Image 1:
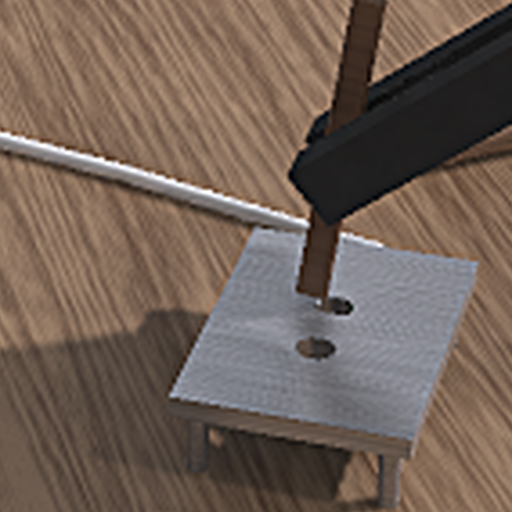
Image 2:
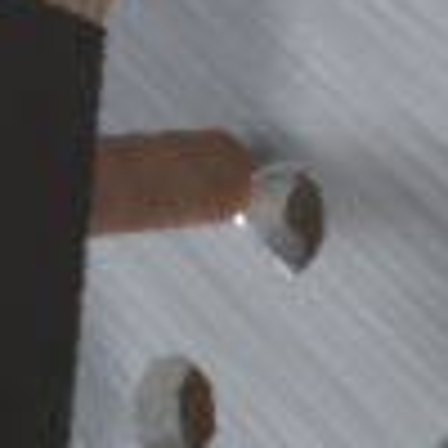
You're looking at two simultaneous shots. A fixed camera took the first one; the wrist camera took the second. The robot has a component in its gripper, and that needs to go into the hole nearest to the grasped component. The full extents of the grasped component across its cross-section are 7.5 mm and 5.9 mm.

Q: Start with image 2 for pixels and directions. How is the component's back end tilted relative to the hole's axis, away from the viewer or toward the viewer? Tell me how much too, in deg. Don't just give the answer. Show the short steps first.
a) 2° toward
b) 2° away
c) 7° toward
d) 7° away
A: If it were straight, the component would be seen about 43° from end-on
It's seen about 36° from end-on
Its back end leans 43 - 36 = 7° toward the viewer, so its tip points away from the viewer
So: c

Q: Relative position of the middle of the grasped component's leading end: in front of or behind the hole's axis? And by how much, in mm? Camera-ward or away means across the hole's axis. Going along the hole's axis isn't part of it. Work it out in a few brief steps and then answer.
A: Image 2: tip at [219, 176], hole at [281, 220]
Image 1: tip at [311, 293], hole at [333, 307]
Let g be the gap along the axis, d the offset away from image 2's camera, and s the offset downward in image 2
s ≈ -3.3 mm
In image 2 it looks 4.9 mm out along the axis: 0.66 g + 0.75 d + 0.01 s = 4.9
In image 1 it looks 2.9 mm out along the axis: 0.85 g - 0.21 d - 0.47 s = 2.9
Solving: g = 2.6 mm, d = 4.3 mm
So: behind, 4.3 mm

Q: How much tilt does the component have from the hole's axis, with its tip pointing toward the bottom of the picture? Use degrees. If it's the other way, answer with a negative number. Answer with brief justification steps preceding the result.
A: Tip at [219, 176]
10 mm back along its center line: [140, 182]
If it were straight, that would be at [129, 172]
The difference has a component of 9.8 px toward the bottom of the picture
At about 13.42 px/mm, that's 9.8 / 13.42 = 0.7 mm
Its back end leans asin(0.7 / 10) = 4° that way, so its tip points toward the top of the picture
So: -4
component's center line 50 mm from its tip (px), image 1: [347, 110]
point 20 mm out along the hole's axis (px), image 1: [337, 233]
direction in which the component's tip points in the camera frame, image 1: [-0.07, 0.88, 0.47]
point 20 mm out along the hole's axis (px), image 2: [97, 216]
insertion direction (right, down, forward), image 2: [0.69, 0.12, 0.72]
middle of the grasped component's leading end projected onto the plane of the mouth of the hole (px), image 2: [241, 177]
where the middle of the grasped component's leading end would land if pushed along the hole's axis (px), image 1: [311, 303]
